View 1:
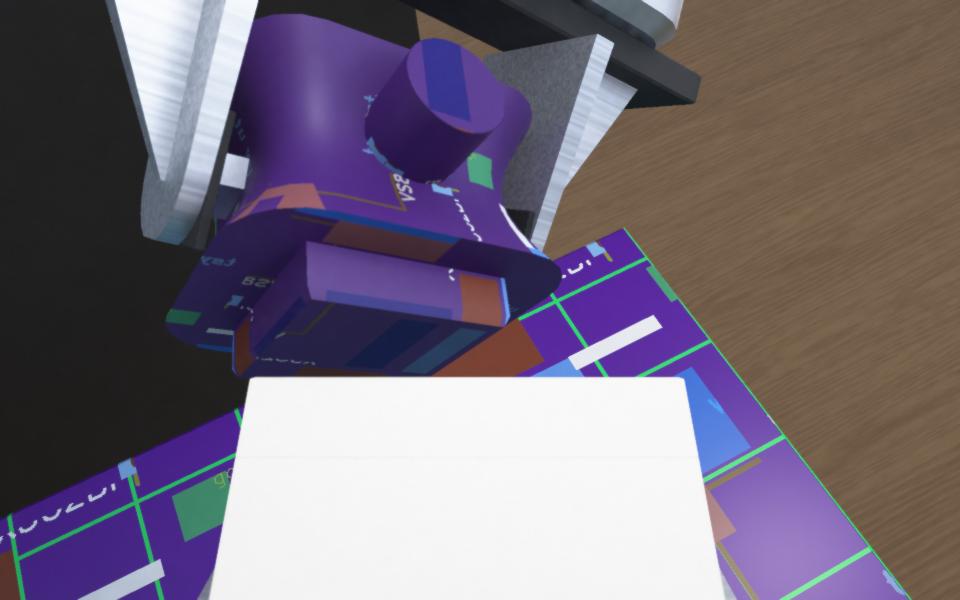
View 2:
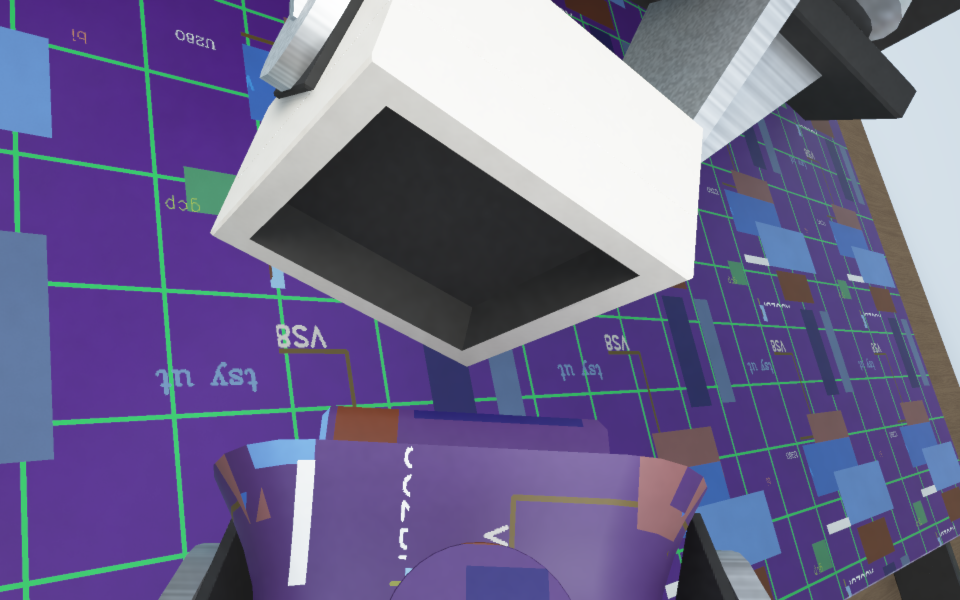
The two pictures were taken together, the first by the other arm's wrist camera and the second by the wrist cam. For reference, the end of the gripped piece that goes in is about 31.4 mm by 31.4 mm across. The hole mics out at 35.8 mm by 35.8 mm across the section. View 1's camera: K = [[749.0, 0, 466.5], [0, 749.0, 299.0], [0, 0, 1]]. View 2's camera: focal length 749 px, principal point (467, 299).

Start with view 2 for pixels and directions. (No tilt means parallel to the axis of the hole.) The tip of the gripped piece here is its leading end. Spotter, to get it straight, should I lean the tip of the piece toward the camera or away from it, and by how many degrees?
Toward the camera, 5°

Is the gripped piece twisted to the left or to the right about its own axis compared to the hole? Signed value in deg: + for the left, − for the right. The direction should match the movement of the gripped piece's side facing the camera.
+32

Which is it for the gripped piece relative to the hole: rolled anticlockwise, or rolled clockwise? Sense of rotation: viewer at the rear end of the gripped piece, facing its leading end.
anticlockwise

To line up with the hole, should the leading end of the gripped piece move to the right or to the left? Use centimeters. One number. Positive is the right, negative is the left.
-0.91

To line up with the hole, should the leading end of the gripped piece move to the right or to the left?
left

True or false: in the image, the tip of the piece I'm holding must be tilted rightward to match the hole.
True

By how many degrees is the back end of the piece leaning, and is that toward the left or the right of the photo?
10°, toward the right.

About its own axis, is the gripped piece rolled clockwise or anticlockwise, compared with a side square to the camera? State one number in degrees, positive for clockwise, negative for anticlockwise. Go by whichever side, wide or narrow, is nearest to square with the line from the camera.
+4

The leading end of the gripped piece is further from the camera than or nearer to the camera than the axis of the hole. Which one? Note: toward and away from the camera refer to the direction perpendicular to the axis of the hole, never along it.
further

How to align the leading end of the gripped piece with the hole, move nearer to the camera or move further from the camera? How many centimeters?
nearer, 1.45 cm

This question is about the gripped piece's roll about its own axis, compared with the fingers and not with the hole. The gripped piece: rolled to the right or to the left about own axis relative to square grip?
right
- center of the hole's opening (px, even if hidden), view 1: (467, 459)
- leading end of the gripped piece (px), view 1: (367, 353)
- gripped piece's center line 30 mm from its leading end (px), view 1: (357, 186)
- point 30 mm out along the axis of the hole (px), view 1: (467, 270)
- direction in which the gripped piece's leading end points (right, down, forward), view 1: [0.11, 0.90, -0.42]
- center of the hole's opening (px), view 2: (432, 256)
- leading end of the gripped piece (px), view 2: (455, 463)
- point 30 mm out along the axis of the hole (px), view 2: (367, 489)
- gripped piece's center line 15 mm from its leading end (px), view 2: (452, 585)
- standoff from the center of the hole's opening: 2.04 cm
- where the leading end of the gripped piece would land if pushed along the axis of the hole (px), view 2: (486, 325)
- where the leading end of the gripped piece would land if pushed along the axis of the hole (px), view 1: (356, 483)

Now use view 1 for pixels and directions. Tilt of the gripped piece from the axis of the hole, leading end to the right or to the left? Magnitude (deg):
right, 7°

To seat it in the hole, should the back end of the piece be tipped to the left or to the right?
right

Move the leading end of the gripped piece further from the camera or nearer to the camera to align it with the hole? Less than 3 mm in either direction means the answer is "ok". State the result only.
nearer
